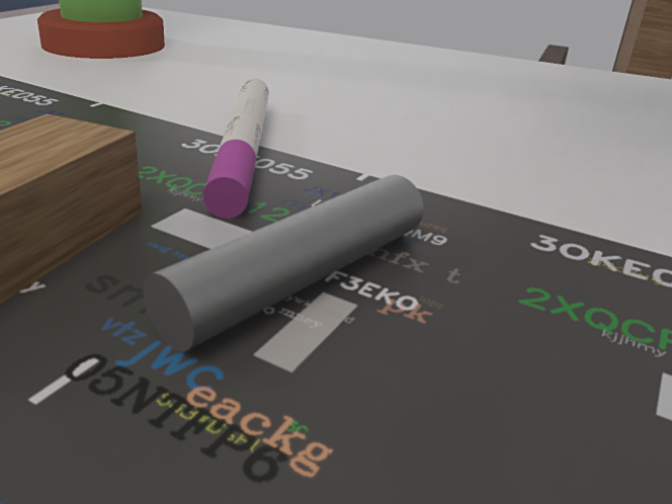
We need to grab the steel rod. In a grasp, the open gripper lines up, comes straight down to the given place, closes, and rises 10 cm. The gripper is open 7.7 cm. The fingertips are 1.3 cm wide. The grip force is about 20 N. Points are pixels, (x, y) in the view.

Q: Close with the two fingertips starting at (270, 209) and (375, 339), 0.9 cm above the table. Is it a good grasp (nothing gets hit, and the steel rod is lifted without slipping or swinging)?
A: Yes
